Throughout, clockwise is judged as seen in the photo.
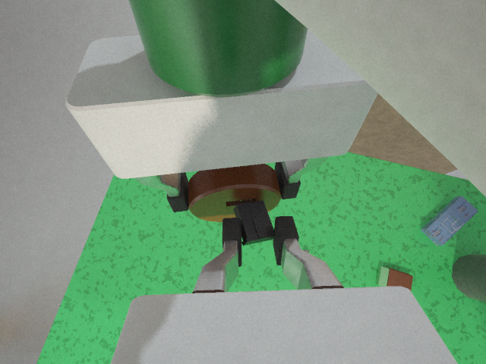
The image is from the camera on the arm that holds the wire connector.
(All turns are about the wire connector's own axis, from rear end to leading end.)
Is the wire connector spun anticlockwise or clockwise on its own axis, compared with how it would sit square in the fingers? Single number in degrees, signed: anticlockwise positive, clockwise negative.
-19

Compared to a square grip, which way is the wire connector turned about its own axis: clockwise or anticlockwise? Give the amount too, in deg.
19° clockwise
